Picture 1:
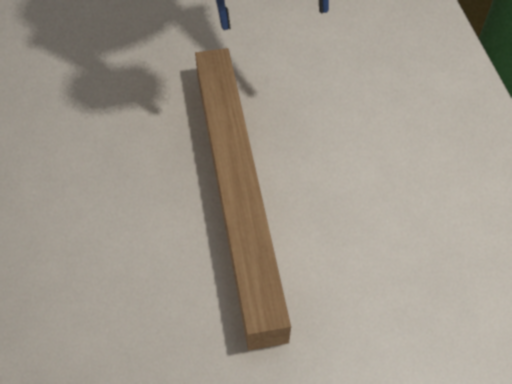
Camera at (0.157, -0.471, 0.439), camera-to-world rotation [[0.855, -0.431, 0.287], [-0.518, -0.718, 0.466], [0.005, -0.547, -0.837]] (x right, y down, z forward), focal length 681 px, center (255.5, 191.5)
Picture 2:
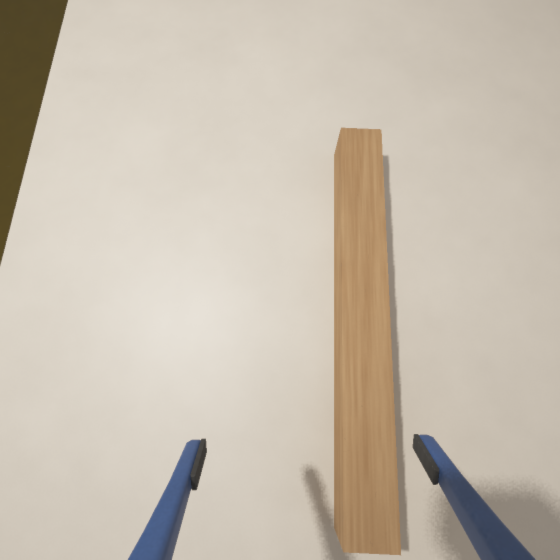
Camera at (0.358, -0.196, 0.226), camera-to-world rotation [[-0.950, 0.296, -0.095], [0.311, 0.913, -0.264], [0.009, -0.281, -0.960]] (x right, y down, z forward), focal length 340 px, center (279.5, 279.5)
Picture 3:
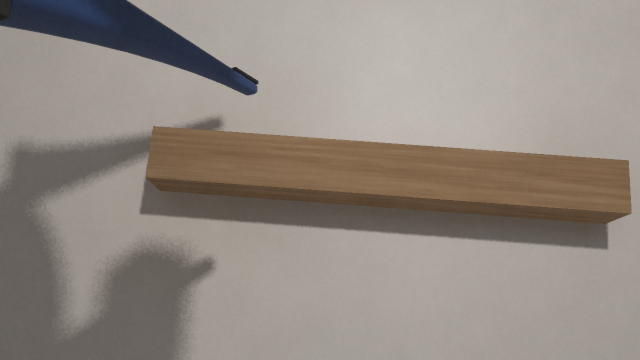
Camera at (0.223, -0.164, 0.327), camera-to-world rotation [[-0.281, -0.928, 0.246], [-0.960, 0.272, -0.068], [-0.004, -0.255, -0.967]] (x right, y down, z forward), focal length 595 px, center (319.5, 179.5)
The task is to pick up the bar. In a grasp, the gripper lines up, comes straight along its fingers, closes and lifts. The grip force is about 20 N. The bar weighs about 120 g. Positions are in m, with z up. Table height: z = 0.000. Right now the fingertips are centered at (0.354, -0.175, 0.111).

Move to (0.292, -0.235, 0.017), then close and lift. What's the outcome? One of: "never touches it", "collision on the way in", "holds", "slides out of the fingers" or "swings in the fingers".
holds

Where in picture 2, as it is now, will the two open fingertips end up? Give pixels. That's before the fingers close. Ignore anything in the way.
(305, 286) and (405, 285)

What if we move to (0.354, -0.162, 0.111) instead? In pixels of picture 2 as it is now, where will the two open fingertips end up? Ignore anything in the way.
(217, 488) and (430, 484)

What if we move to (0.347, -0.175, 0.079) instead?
(238, 424) and (396, 421)

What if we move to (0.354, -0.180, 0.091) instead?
(213, 419) and (385, 415)

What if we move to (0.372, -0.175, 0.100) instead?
(160, 457) and (351, 453)
